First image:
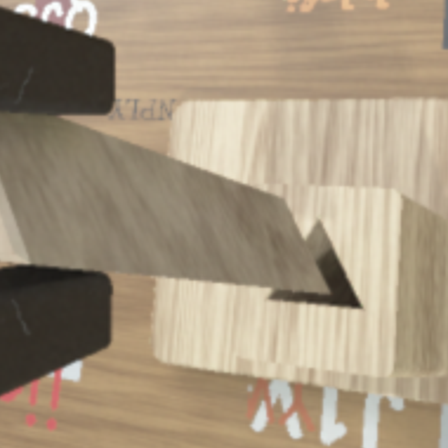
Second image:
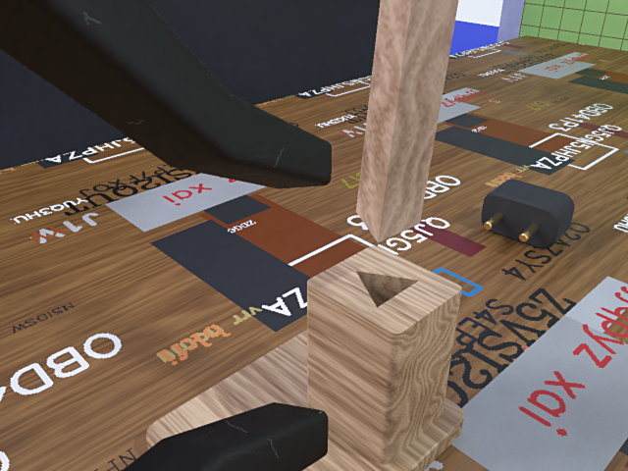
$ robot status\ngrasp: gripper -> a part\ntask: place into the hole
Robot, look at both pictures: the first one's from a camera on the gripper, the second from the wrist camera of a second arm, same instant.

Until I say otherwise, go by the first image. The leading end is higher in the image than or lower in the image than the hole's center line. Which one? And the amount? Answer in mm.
1 mm higher
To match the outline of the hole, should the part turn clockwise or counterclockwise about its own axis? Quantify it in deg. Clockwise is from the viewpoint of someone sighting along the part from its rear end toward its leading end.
0.0°
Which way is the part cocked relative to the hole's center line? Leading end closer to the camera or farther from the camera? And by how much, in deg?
3.7° farther
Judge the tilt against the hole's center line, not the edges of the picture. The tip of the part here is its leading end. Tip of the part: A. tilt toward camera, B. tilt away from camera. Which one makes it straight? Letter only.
A
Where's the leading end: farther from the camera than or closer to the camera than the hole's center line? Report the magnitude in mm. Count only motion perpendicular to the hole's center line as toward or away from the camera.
0 mm
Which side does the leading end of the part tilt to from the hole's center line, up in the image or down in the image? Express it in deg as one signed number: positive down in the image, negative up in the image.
-1.2
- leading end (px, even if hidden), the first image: [281, 258]
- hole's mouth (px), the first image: [315, 275]
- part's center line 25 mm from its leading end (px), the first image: [234, 249]
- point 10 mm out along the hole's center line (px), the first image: [297, 270]
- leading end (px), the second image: [384, 227]
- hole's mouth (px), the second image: [384, 284]
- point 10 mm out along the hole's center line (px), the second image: [386, 255]
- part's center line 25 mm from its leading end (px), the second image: [396, 143]
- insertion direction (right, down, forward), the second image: [-0.01, 0.87, 0.49]
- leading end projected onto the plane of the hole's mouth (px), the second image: [380, 282]
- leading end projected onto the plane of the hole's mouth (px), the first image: [315, 267]
